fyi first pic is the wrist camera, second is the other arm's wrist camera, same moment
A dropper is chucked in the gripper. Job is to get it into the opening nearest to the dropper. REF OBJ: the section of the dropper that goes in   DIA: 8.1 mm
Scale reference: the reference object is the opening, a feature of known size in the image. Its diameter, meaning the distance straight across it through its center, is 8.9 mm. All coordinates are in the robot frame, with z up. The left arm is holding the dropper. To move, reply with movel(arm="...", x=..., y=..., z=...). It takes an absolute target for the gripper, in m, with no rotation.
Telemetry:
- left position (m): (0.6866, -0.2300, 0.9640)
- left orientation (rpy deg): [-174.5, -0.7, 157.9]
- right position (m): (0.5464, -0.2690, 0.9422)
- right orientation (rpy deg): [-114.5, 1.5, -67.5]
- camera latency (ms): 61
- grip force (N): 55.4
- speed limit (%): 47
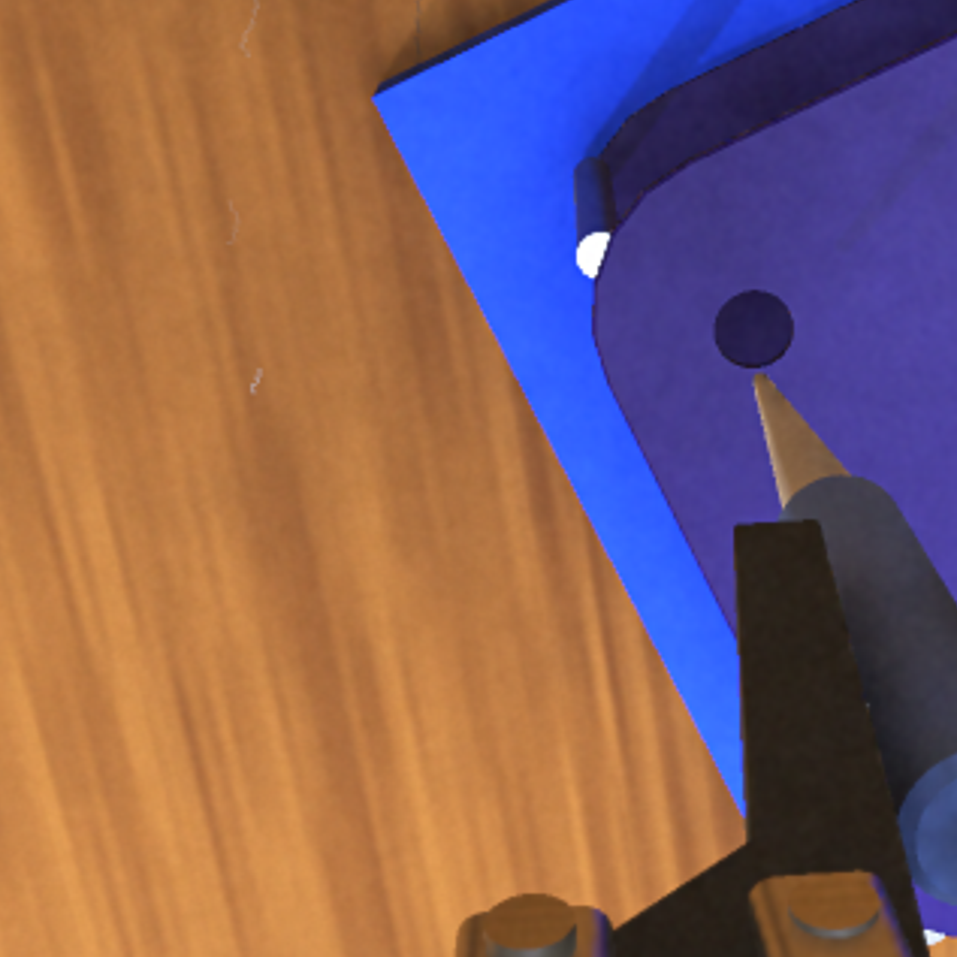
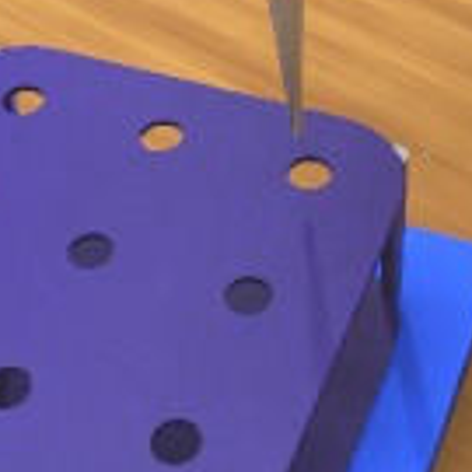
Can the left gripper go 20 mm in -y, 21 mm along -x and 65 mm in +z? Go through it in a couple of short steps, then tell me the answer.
Now at (0.6866, -0.2300, 0.9640)
Move by (-0.0210, -0.0200, 0.0650)
x: 0.6866 - 0.0210 = 0.6656
y: -0.2300 - 0.0200 = -0.2500
z: 0.9640 + 0.0650 = 1.0290
So: movel(arm="left", x=0.6656, y=-0.2500, z=1.0290)
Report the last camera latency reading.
61 ms
